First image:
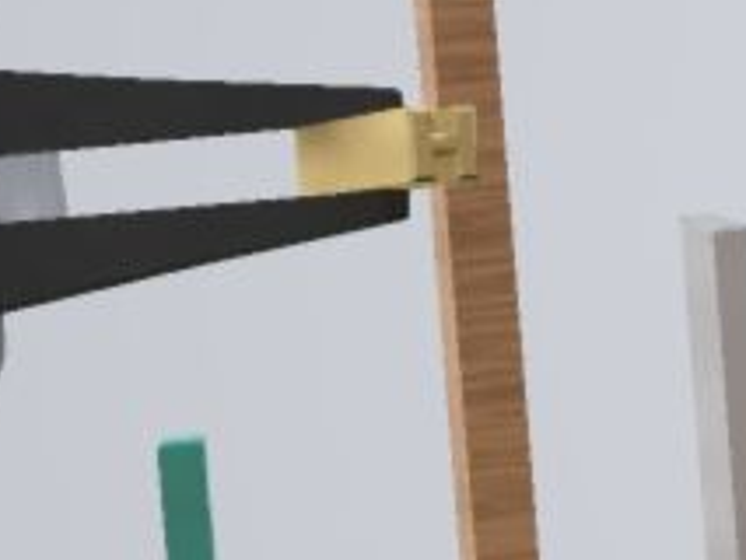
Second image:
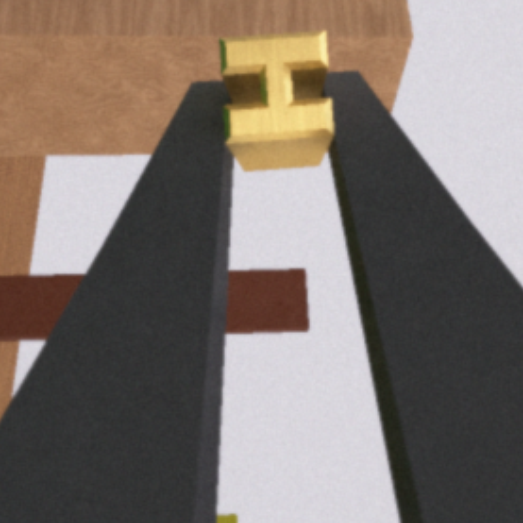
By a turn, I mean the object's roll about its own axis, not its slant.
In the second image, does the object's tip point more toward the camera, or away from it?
Away
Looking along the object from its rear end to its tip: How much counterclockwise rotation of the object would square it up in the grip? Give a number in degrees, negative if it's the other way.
0
